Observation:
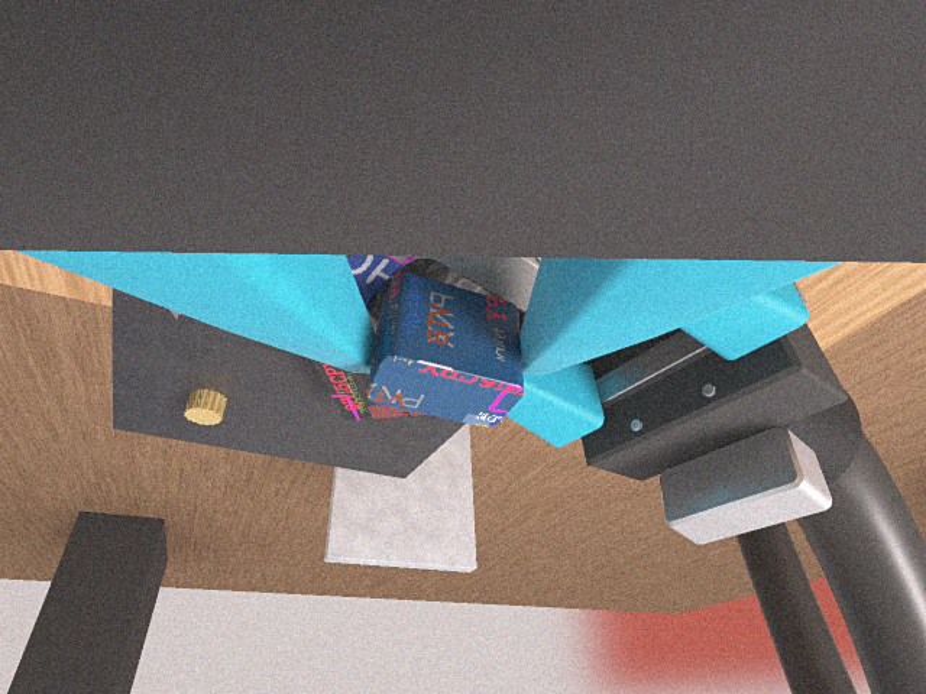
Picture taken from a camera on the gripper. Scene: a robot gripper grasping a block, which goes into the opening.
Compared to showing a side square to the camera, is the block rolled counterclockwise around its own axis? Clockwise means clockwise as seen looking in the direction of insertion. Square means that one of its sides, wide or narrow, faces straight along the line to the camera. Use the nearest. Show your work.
Across its leading end, its midline runs from [385, 295] to [506, 328]
Square to the camera, that would run from [383, 309] to [512, 315]
So it's rolled about 19° clockwise
Answer: no

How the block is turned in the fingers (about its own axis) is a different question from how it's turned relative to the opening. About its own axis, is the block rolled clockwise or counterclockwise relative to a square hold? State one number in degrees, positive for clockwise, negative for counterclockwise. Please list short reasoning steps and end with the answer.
Across its leading end, its midline runs from [385, 295] to [506, 328]
Square in the fingers, that would run from [383, 311] to [512, 313]
So it's rolled about 21° clockwise
Answer: 21

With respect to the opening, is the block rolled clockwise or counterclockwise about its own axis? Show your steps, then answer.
Across its leading end, its midline runs from [385, 295] to [506, 328]
Matched to the opening, that would run from [393, 283] to [496, 338]
So it's rolled about 16° counterclockwise
Answer: counterclockwise

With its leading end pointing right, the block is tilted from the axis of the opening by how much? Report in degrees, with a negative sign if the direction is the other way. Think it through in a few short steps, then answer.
Leading end at [448, 312]
20 mm back along its center line: [445, 366]
If it were straight, that would be at [445, 366]
The difference has a component of 0.1 px right
At about 3.69 px/mm, that's 0.1 / 3.69 = 0.0 mm
Its rear end leans asin(0.0 / 20) = 0° that way
Answer: 0

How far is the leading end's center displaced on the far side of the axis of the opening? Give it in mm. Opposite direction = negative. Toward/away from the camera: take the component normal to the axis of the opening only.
-2.7

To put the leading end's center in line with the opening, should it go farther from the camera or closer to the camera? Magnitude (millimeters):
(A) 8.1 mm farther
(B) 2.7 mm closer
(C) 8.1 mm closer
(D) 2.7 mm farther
D
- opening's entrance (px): [452, 318]
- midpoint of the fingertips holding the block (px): [447, 358]
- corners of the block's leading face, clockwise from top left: [395, 268], [523, 305], [491, 349], [375, 319]
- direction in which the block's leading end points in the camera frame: [0.02, -0.79, 0.62]
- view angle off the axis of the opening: 48°
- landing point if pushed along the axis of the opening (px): [448, 312]
